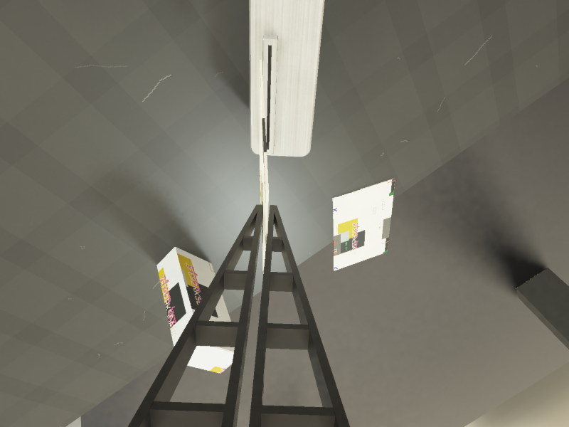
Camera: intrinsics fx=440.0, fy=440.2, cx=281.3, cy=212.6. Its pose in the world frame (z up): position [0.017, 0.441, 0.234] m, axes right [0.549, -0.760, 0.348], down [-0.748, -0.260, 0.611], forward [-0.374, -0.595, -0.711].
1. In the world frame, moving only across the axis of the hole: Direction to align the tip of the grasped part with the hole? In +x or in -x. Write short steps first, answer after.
Move right ≈ 3.1 mm, along [0.44, -0.82, 0.36]
Move away from the camera ≈ -0.2 mm, along [-0.87, -0.49, -0.03]
x: 3.1 × 0.44 + -0.2 × -0.87 = 1.5 mm
Final answer: +x
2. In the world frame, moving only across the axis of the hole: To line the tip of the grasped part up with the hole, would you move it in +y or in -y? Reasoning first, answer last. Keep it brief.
Move right ≈ 3.1 mm, along [0.44, -0.82, 0.36]
Move away from the camera ≈ -0.2 mm, along [-0.87, -0.49, -0.03]
y: 3.1 × -0.82 + -0.2 × -0.49 = -2.4 mm
Final answer: -y
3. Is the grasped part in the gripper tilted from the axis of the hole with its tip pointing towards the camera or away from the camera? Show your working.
Tip at x=260, y=116
50 mm back along its center line: x=263, y=185
If it were straight, that would be at x=253, y=178
The difference has a component of 5.7 px away from the camera
At about 2.15 px/mm, that's 5.7 / 2.15 = 2.7 mm
Its rear end leans asin(2.7 / 50) = 3° that way, so its tip points towards the camera
Final answer: Towards
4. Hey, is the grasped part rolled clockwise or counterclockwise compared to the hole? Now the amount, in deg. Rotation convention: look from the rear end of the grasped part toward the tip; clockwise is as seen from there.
0°
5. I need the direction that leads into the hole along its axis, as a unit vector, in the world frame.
[0.20, -0.31, -0.93]
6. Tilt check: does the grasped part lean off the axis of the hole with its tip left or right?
Left
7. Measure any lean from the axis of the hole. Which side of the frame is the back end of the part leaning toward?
Right
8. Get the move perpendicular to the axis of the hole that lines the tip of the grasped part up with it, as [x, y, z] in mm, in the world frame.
[1.6, -2.5, 1.2]
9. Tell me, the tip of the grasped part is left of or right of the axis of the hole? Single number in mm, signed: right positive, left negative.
-3.1
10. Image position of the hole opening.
x=268, y=101
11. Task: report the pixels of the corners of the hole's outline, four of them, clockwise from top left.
x=268, y=46, x=271, y=46, x=269, y=148, x=266, y=148
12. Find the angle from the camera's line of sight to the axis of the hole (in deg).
26°
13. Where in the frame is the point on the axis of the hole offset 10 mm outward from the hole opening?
x=267, y=111
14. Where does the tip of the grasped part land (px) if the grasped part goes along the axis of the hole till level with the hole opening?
x=262, y=101
